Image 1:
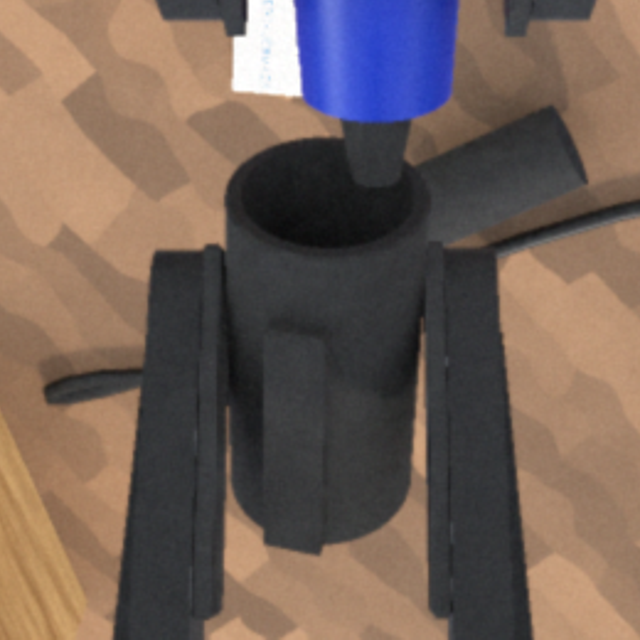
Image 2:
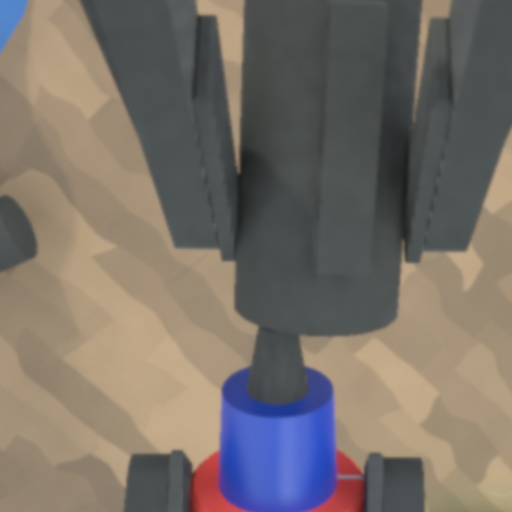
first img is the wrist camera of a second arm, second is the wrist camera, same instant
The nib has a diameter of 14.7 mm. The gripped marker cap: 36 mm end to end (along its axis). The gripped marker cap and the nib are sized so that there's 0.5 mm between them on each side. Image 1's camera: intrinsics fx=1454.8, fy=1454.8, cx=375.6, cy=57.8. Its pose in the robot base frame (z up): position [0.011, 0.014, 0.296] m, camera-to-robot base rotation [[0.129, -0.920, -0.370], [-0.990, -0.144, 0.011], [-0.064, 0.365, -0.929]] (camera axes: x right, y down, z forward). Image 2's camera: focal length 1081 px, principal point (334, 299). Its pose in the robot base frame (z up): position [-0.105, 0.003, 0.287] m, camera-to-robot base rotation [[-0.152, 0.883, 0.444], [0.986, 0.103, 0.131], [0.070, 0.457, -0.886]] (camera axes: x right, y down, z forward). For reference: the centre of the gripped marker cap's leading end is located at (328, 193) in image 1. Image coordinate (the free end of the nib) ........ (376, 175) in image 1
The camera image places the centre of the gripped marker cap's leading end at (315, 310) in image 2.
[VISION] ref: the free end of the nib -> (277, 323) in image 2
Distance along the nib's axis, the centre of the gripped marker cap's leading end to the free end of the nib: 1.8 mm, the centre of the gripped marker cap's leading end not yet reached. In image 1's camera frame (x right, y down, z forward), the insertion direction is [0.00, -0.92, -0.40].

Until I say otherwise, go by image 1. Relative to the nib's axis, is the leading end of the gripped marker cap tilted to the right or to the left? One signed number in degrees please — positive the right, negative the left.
2
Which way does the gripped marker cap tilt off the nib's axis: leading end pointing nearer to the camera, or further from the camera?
Nearer
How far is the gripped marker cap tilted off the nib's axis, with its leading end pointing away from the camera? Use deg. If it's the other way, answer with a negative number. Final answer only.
-8
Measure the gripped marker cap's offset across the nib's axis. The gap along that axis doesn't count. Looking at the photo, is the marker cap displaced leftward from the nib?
Yes
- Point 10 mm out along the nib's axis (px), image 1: (376, 270)
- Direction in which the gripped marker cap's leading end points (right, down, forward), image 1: [0.04, -0.85, -0.52]
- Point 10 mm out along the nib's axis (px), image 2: (277, 242)
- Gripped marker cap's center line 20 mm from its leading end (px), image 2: (325, 135)
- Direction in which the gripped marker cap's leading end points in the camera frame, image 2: [-0.06, 0.95, 0.29]
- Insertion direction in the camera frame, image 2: [-0.02, 0.91, 0.42]
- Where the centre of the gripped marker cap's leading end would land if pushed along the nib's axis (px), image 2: (315, 324)
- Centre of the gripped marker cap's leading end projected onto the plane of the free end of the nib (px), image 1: (327, 175)
